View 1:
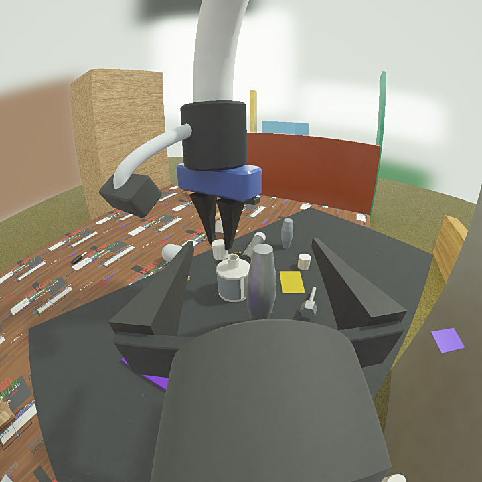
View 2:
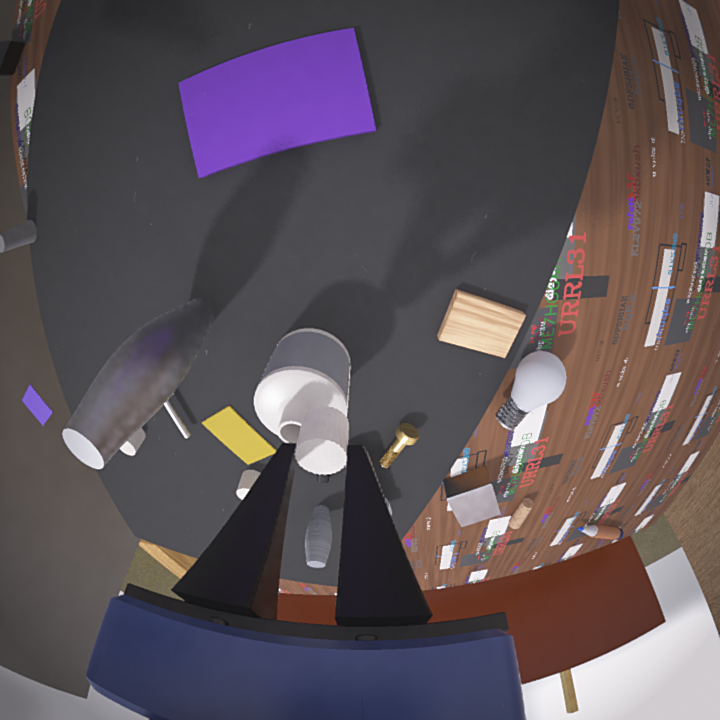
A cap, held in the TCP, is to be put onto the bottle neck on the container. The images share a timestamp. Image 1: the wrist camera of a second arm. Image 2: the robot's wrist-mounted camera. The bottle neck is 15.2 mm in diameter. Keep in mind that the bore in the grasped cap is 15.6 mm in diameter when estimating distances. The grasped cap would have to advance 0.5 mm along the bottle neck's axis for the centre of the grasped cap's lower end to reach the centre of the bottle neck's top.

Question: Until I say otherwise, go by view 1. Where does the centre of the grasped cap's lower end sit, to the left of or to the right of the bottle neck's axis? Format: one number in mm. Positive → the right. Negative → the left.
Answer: -15
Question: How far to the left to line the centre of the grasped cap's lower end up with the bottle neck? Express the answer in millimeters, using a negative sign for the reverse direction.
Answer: -15
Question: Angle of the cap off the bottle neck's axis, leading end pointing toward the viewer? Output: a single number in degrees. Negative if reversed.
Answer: -1
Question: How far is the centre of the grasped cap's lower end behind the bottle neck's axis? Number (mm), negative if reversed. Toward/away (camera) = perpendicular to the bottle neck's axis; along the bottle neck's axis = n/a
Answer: 4
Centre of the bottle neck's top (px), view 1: (233,257)
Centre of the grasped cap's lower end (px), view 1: (220,255)
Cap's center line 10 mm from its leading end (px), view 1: (220,249)
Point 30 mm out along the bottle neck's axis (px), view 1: (232,236)
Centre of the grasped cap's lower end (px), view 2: (325,424)
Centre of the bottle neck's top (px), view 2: (293,433)
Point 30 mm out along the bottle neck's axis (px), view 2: (281,489)
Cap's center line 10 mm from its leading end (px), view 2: (323,440)
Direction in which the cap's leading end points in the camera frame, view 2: [0.01, -0.49, 0.87]
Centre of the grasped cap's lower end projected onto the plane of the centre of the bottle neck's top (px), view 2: (325,423)
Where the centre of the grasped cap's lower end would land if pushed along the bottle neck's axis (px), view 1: (221,256)
